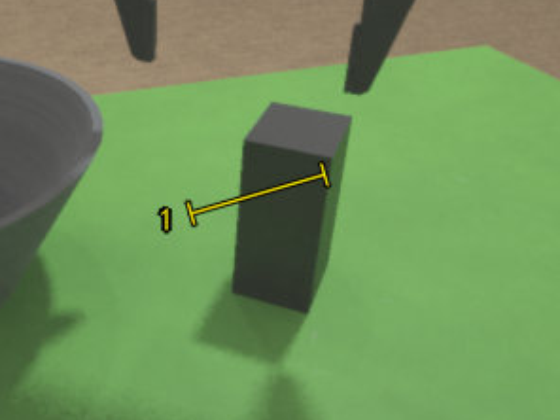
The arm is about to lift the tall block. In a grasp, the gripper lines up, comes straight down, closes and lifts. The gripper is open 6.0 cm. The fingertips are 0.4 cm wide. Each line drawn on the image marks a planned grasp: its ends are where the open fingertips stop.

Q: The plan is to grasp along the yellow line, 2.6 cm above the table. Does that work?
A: No
